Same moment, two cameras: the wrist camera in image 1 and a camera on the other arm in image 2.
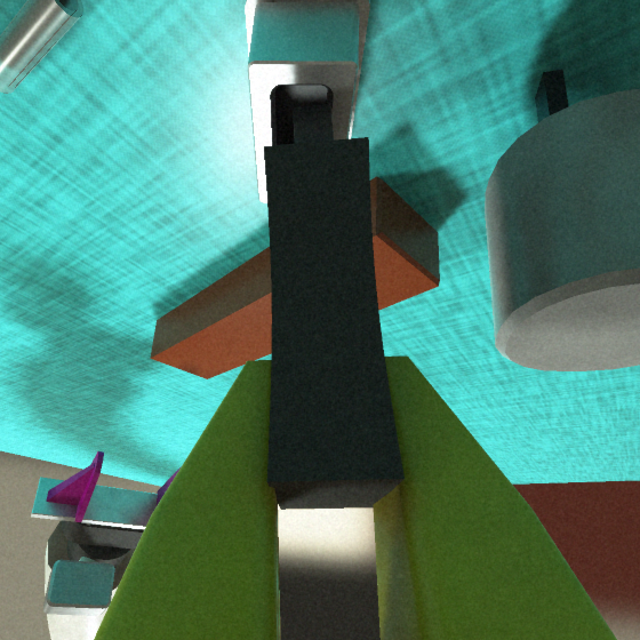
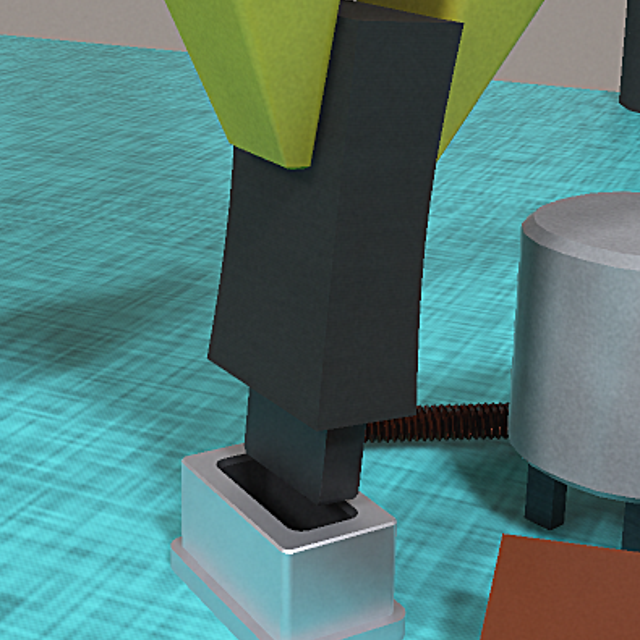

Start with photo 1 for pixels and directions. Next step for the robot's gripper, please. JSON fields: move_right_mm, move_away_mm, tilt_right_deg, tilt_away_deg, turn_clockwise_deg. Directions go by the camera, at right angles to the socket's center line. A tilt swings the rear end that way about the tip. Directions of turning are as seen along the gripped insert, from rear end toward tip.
{"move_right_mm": -2.7, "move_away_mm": 0.0, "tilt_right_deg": -5, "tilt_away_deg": 0, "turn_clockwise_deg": 2}
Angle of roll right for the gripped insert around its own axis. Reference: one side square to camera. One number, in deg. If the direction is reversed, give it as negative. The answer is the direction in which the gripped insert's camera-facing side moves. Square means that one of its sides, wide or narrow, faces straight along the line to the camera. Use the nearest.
3
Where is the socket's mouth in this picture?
x=300, y=145
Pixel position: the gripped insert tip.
x=311, y=151
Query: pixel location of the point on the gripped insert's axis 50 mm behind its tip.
x=322, y=350
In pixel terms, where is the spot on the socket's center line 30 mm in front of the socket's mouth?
x=292, y=256
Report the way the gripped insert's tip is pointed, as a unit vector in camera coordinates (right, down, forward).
[-0.01, -0.95, 0.32]
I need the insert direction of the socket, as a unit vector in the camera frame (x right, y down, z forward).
[0.08, -0.95, 0.31]
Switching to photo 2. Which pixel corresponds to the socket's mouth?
x=284, y=487
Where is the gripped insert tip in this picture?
x=298, y=475
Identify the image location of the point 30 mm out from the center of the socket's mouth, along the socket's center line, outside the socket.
x=287, y=320
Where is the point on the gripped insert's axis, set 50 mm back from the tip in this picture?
x=327, y=185
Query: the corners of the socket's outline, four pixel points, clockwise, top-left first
x=218, y=462, x=273, y=449, x=355, y=514, x=297, y=530
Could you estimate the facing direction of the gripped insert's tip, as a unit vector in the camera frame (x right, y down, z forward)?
[-0.08, 0.96, 0.25]
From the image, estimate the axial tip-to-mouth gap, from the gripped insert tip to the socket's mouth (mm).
1.7 mm
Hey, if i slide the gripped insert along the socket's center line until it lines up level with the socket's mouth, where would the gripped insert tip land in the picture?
x=298, y=484
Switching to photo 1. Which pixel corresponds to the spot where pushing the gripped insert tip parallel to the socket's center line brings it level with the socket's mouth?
x=311, y=145
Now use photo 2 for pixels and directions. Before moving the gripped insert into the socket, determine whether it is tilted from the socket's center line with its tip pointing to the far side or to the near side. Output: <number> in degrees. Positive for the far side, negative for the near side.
-3
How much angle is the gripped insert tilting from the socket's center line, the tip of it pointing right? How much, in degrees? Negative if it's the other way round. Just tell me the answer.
-4
